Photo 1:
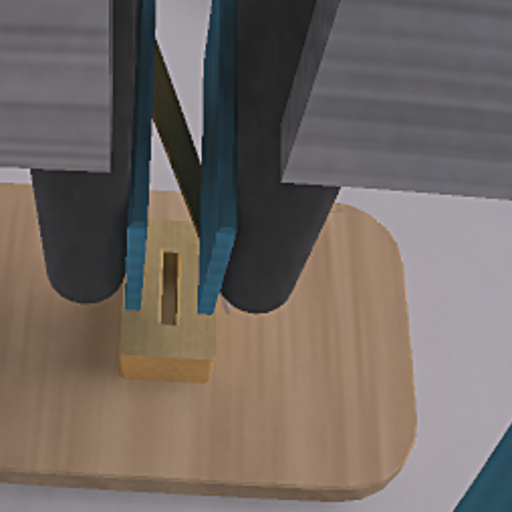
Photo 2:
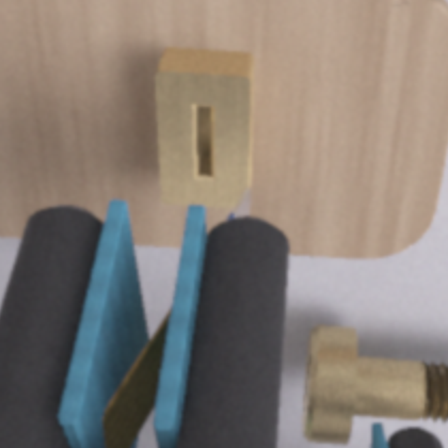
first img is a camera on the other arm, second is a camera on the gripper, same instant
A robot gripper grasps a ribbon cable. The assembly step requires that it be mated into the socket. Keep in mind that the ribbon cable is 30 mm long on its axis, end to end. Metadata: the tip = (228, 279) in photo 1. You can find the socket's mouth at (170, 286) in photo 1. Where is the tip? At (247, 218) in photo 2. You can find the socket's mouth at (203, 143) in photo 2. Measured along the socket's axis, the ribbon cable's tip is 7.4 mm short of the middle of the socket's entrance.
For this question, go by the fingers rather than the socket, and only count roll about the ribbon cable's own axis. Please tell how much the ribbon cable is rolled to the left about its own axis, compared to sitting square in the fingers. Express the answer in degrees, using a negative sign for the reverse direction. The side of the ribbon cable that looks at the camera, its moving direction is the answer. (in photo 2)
0

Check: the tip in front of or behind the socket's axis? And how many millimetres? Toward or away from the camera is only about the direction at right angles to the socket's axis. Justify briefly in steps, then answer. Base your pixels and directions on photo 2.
Photo 2: tip at (247, 218), socket at (203, 143)
Photo 1: tip at (228, 279), socket at (170, 286)
Let g be the gap along the axis, d the offset away from photo 2's camera, and s the offset to the right in photo 2
s ≈ 5.6 mm
In photo 2 it looks 6.3 mm out along the axis: 0.57 g + 0.82 d - 0.04 s = 6.3
In photo 1 it looks 1.2 mm out along the axis: 0.54 g - 0.84 d - 0.05 s = 1.2
Solving: g = 7.3 mm, d = 2.9 mm
=> 2.9 mm behind

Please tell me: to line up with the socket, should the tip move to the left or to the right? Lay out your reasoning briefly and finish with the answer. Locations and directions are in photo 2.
Tip at (247, 218), socket at (203, 143)
Gap along the axis ≈ 7.4 mm
Pushed straight in, it lands at (253, 175)
Its miss has a component of 53.9 px to the right
Scale that way ≈ 9.6 px/mm
Offset = 53.9 / 9.6 = 5.6 mm
=> left

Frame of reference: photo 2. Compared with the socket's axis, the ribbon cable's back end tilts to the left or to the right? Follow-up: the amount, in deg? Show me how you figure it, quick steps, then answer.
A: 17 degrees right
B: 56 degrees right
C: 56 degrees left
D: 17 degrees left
Tip at (247, 218)
20 mm back along its center line: (159, 363)
If it were straight, that would be at (228, 373)
The difference has a component of 70.0 px to the left
At about 12.36 px/mm, that's 70.0 / 12.36 = 5.7 mm
Its back end leans asin(5.7 / 20) = 17° that way, so its tip points to the right
=> D
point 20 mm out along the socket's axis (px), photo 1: (183, 162)
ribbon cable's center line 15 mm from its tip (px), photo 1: (194, 185)
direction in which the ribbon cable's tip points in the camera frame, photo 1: [0.33, 0.48, 0.81]
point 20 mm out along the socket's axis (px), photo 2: (175, 275)
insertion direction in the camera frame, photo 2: [0.02, -0.60, 0.80]
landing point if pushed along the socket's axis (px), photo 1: (220, 319)
